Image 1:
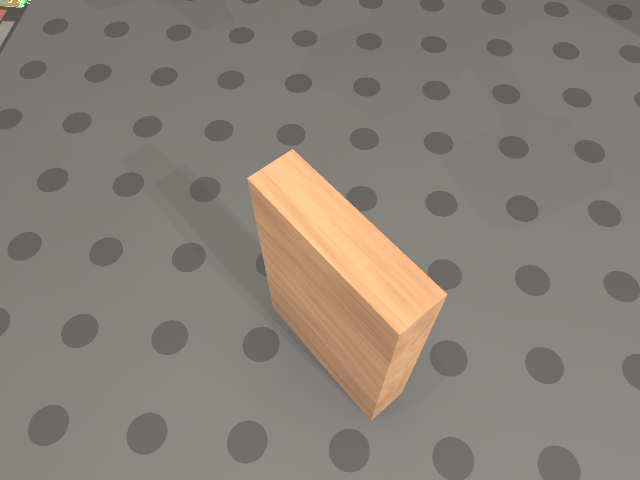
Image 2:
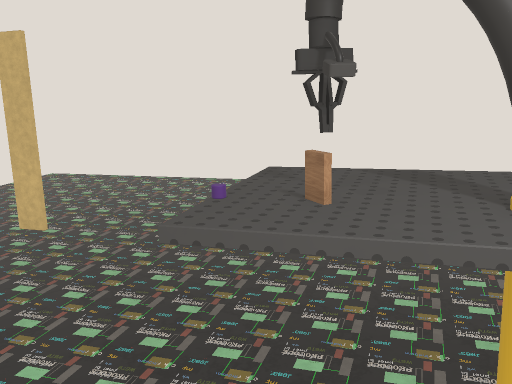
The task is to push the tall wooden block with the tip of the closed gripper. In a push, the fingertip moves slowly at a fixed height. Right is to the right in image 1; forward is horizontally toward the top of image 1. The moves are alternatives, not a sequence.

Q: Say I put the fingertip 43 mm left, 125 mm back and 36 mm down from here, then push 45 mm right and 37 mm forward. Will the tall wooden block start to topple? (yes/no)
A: yes

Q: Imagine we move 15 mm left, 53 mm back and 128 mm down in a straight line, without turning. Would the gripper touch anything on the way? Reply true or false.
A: true

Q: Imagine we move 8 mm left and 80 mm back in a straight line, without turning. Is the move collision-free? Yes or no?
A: Yes
